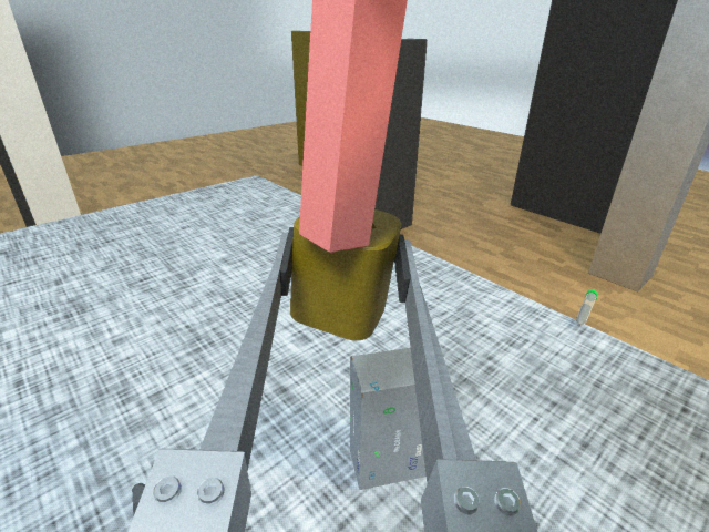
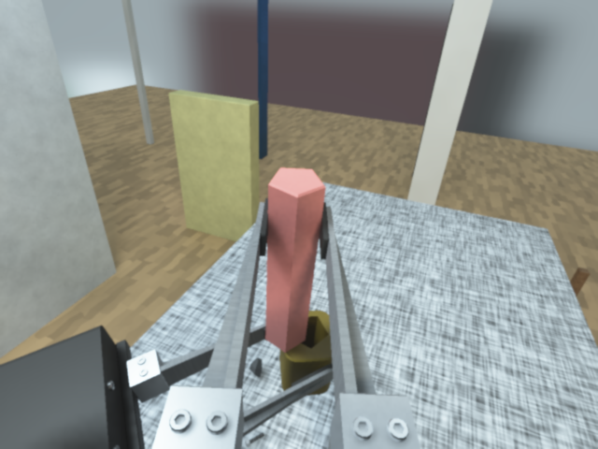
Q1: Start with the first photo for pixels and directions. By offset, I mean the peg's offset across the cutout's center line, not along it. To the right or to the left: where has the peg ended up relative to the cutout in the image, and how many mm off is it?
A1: To the left, 2.2 mm
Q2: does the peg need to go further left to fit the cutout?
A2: no
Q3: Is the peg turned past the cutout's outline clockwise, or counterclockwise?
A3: clockwise
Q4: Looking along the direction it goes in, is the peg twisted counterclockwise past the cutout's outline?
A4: No.
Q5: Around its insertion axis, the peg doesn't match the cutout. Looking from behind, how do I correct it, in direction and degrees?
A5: Counter-clockwise by 5°
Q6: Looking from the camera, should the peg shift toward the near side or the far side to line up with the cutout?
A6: Far side
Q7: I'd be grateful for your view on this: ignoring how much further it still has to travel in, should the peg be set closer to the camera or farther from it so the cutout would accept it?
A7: farther
